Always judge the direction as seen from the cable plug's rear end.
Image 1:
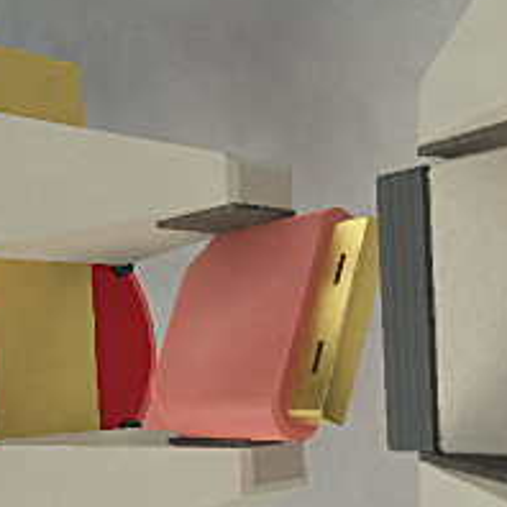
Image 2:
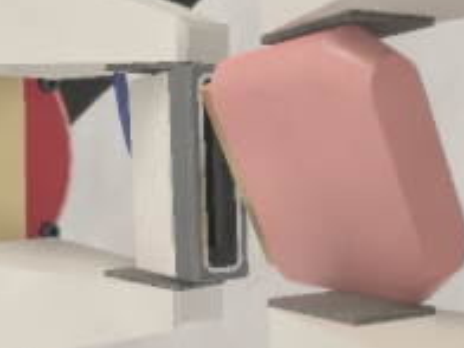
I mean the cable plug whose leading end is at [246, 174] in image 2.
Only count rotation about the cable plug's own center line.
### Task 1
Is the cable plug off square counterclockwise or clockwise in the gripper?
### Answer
Counterclockwise
